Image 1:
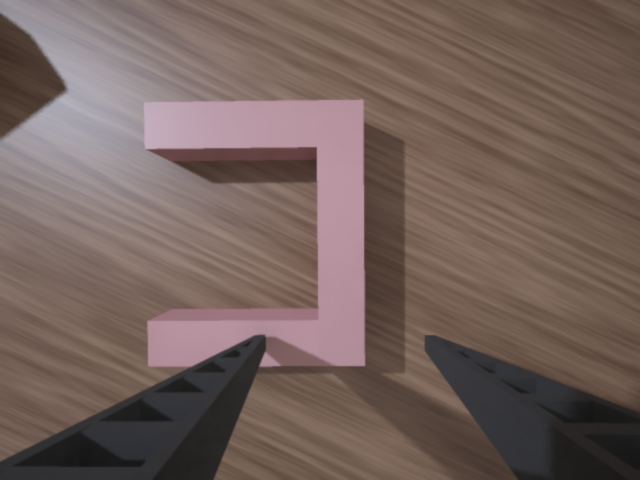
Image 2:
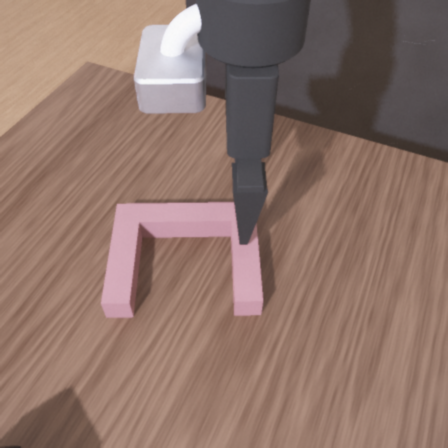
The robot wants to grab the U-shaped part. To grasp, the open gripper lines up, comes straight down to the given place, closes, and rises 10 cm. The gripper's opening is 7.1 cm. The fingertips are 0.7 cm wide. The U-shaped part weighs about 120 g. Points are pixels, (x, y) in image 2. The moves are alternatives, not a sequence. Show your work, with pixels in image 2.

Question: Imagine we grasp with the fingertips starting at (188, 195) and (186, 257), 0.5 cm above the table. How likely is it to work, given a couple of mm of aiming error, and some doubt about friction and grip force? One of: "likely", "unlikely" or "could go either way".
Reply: Way in: clear.
The fingers overlap it by 1.6 cm from their tips.
Width at the pads: 2.0 cm
Once gripped, the pads press on it head-on.
Weight: about 120 g
Center of mass: (185, 245), 3.0 cm horizontally from the middle of where it's gripped
The pads can hold that.
Answer: likely

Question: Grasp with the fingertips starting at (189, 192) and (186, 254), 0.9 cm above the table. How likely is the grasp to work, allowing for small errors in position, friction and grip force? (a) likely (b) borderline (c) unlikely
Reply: Way in: clear.
The fingers overlap it by 1.3 cm from their tips.
Width at the pads: 2.0 cm
Once gripped, the pads press on it head-on.
Weight: about 120 g
Center of mass: (185, 245), 3.0 cm horizontally from the middle of where it's gripped
The pads can hold that.
Answer: a

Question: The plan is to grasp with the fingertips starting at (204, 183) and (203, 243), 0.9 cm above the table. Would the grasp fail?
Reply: Way in: clear.
The fingers overlap it by 1.3 cm from their tips.
Width at the pads: 2.1 cm
Once gripped, the pads press on it head-on.
Weight: about 120 g
Center of mass: (185, 245), 3.2 cm horizontally from the middle of where it's gripped
The pads can hold that.
Answer: No

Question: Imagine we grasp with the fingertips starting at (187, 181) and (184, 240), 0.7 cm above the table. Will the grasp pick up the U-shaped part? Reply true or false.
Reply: Way in: clear.
The fingers overlap it by 1.5 cm from their tips.
Width at the pads: 2.0 cm
Once gripped, the pads press on it head-on.
Weight: about 120 g
Center of mass: (185, 245), 2.9 cm horizontally from the middle of where it's gripped
The pads can hold that.
Answer: true

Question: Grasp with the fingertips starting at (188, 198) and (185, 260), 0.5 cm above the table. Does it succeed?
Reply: Way in: clear.
The fingers overlap it by 1.6 cm from their tips.
Width at the pads: 2.1 cm
Once gripped, the pads press on it head-on.
Weight: about 120 g
Center of mass: (185, 245), 2.9 cm horizontally from the middle of where it's gripped
The pads can hold that.
Answer: Yes.
